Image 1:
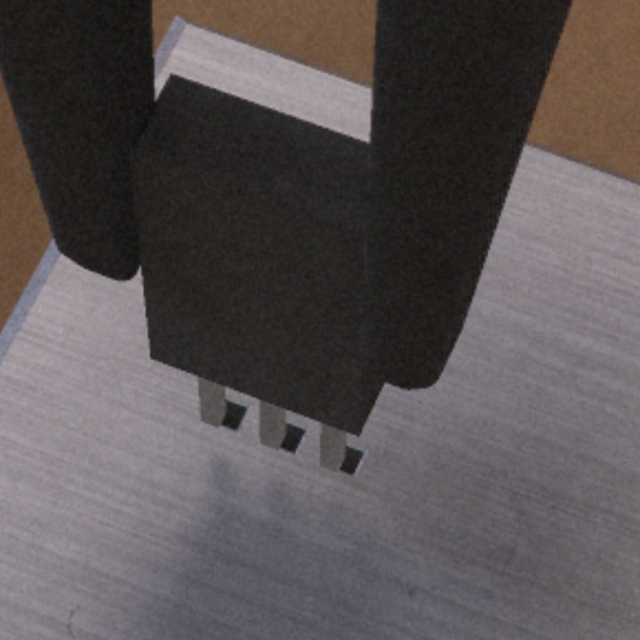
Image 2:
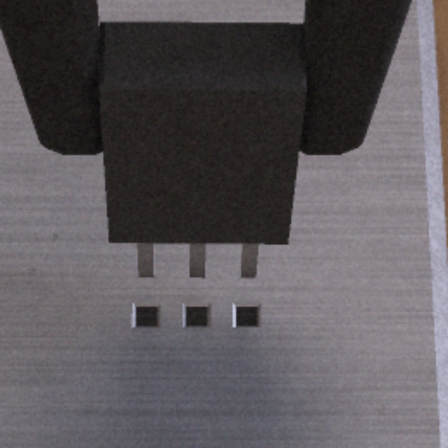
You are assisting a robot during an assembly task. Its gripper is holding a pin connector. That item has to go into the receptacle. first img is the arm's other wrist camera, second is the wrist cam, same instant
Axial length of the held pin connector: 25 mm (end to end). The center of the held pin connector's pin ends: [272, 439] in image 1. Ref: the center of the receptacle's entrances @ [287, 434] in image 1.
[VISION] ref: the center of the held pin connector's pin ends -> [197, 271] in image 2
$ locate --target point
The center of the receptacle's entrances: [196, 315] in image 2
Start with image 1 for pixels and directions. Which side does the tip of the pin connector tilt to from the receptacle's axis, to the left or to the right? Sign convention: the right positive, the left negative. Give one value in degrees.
1
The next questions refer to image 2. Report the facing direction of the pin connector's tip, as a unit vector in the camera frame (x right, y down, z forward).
[-0.01, 0.35, 0.94]
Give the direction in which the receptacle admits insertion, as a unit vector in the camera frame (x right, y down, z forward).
[0.00, 0.35, 0.94]
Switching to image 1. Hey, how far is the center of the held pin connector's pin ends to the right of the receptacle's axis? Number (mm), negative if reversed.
-0.8
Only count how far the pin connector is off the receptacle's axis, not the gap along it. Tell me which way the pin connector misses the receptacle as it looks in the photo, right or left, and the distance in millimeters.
Left, 0.8 millimeters
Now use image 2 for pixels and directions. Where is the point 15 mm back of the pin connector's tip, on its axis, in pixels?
[200, 151]
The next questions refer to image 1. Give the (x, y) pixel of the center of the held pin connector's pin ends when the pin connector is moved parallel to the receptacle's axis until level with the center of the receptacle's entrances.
[272, 463]
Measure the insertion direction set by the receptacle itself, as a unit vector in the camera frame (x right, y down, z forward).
[0.00, 0.35, 0.94]
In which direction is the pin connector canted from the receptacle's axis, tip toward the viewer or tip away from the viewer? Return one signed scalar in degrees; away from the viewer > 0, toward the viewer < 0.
0
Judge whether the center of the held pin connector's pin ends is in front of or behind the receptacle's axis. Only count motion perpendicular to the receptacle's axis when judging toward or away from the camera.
In front
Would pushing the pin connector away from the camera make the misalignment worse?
No
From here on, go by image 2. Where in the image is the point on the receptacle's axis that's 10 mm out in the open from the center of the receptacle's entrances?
[196, 243]
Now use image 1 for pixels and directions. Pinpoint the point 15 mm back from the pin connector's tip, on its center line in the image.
[270, 280]
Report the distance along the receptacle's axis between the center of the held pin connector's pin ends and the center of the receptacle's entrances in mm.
2.7 mm
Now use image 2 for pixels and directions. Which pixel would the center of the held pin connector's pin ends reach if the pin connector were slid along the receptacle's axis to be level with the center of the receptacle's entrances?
[197, 289]
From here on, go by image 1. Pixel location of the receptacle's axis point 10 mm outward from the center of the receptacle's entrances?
[289, 336]
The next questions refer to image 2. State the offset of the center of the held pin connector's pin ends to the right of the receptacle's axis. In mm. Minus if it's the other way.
0.0
